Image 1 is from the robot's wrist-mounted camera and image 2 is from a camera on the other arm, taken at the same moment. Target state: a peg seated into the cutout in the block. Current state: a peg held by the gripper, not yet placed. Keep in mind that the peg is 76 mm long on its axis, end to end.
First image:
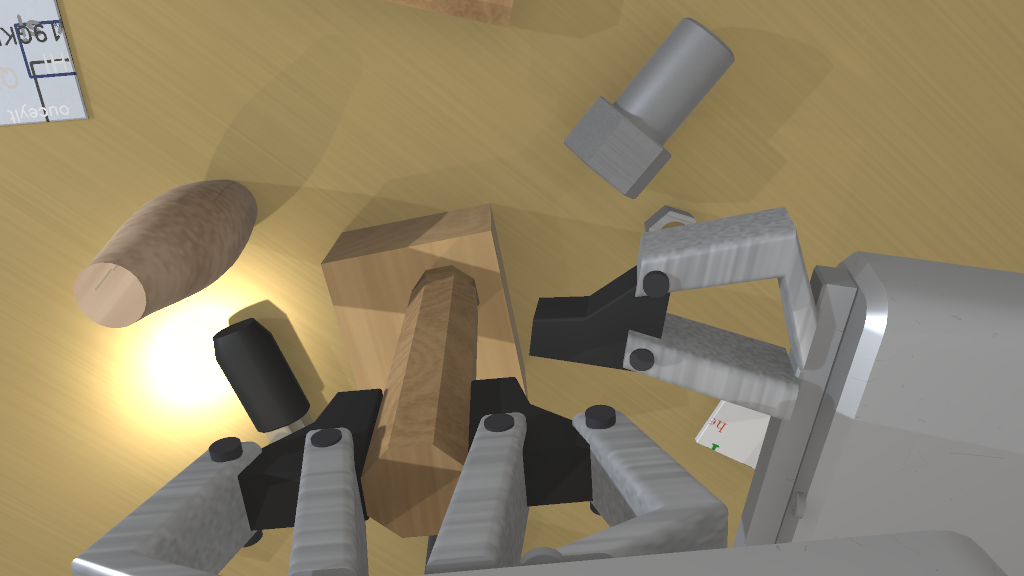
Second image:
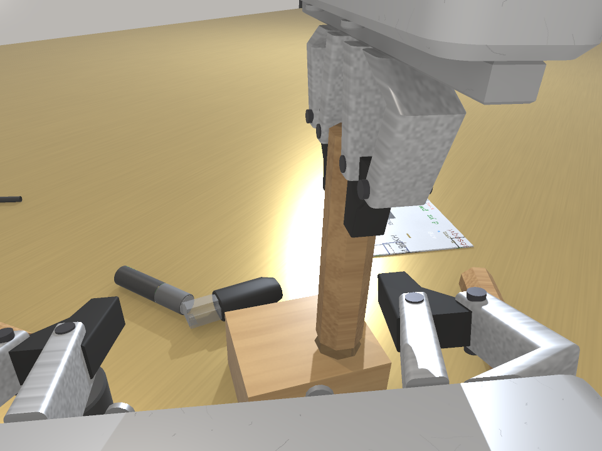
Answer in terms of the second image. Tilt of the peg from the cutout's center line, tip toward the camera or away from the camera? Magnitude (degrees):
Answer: 0.0°
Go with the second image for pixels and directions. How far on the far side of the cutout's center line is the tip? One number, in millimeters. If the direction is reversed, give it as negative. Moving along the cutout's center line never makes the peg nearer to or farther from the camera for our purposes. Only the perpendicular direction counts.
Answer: 0.1
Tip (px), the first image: [444, 303]
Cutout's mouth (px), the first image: [445, 297]
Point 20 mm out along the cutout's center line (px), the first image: [441, 329]
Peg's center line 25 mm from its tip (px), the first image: [438, 346]
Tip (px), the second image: [338, 333]
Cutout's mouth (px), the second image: [337, 342]
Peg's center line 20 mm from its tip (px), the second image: [343, 289]
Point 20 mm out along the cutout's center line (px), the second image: [342, 299]
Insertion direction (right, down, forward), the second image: [-0.03, 0.86, 0.51]
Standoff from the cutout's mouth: 4.2 mm
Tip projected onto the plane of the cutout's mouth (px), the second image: [337, 342]
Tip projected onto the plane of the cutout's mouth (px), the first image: [445, 296]
